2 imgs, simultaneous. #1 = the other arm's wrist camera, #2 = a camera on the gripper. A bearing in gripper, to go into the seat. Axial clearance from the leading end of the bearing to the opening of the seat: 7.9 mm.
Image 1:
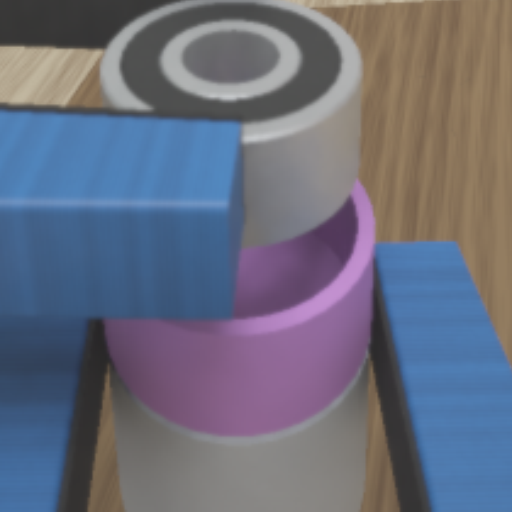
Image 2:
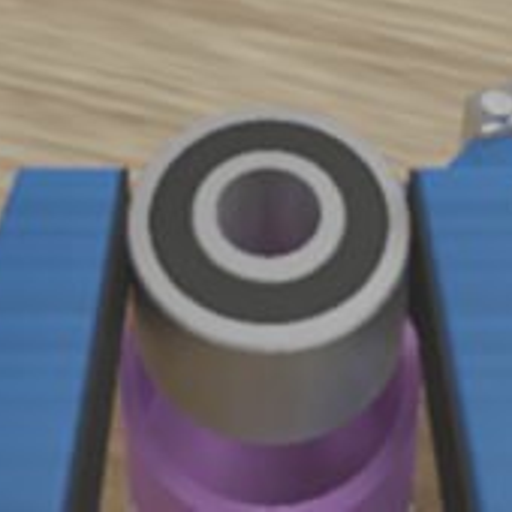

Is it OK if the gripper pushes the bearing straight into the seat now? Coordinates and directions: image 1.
Yes. It's lined up and straight, so guide it straight in.
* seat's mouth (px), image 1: (235, 213)
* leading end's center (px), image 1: (233, 151)
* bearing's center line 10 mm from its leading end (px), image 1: (231, 68)
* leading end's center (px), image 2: (269, 299)
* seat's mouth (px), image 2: (269, 357)
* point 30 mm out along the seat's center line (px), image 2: (268, 119)
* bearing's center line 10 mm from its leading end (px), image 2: (268, 222)
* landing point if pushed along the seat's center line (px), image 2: (269, 357)
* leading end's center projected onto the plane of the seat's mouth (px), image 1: (235, 213)
